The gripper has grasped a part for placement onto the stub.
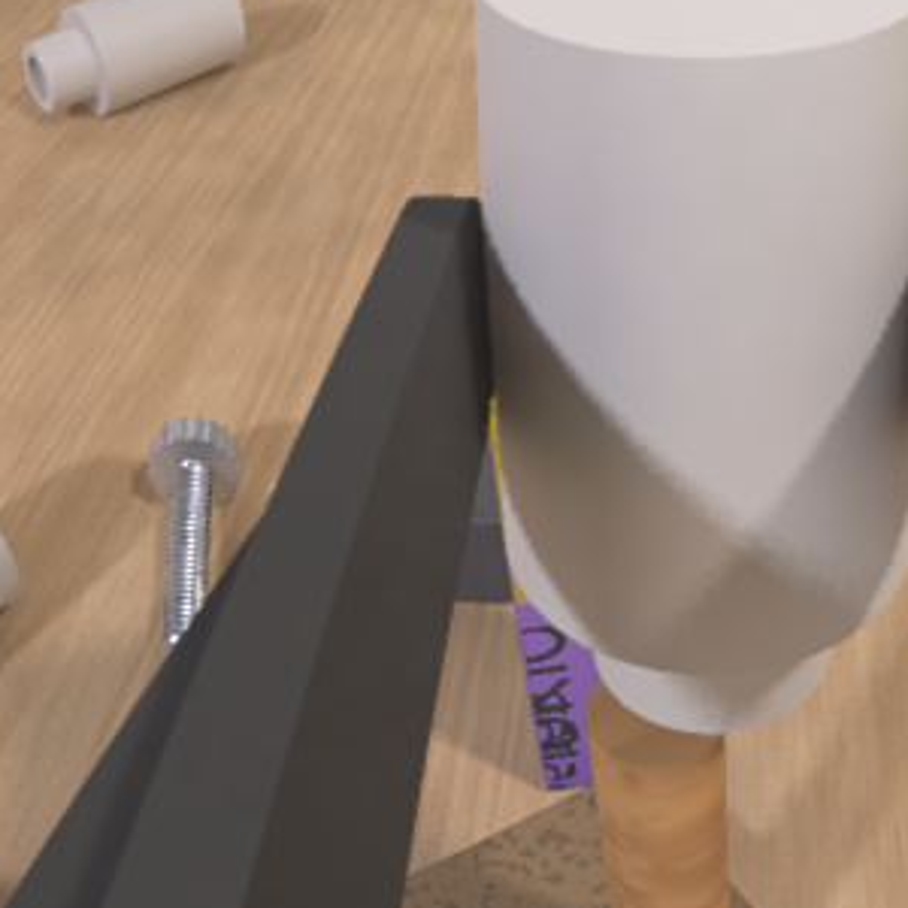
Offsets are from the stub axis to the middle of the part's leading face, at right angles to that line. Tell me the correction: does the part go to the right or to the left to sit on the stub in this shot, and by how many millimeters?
To the left, 5.9 millimeters
